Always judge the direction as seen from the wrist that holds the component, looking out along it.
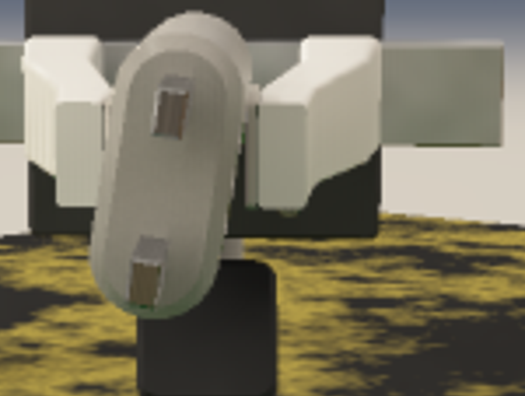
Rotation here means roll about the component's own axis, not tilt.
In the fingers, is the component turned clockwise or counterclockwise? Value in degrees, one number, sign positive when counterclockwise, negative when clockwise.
9
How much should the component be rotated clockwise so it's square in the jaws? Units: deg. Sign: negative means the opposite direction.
9
